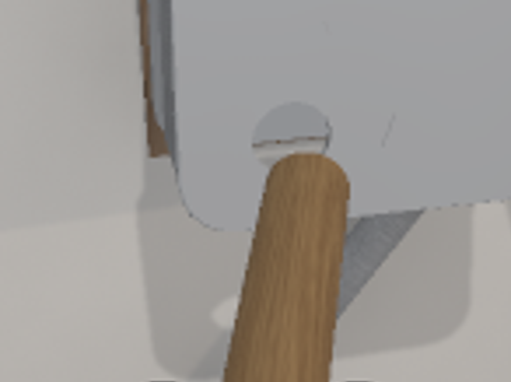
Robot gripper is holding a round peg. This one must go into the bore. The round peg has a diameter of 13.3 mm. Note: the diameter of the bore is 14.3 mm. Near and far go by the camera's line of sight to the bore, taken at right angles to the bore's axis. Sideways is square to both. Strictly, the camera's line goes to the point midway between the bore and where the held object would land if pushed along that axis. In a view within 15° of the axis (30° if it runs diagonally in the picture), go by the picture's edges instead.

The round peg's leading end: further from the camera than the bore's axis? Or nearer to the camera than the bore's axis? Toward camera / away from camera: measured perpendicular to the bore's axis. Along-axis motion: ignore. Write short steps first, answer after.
Leading end at (308, 184), bore at (291, 138)
Gap along the axis ≈ 23.6 mm
Pushed straight in, it lands at (275, 121)
Its miss has a component of 23.1 px nearer to the camera
Scale that way ≈ 4.93 px/mm
Offset = 23.1 / 4.93 = 4.7 mm
So: nearer
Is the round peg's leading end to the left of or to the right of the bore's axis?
left
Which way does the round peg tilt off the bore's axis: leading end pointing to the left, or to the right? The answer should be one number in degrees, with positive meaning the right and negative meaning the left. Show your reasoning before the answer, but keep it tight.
Leading end at (308, 184)
30 mm back along its center line: (289, 297)
If it were straight, that would be at (361, 286)
The difference has a component of 68.6 px to the left
At about 7.29 px/mm, that's 68.6 / 7.29 = 9.4 mm
Its tail end leans asin(9.4 / 30) = 18° that way, so its leading end points to the right
So: +18
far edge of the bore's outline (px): (307, 169)
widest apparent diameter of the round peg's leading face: 66 px
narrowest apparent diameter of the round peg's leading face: 56 px
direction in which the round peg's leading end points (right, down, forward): [0.00, -0.67, 0.74]
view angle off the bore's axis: 30 degrees
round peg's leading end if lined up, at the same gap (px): (325, 202)
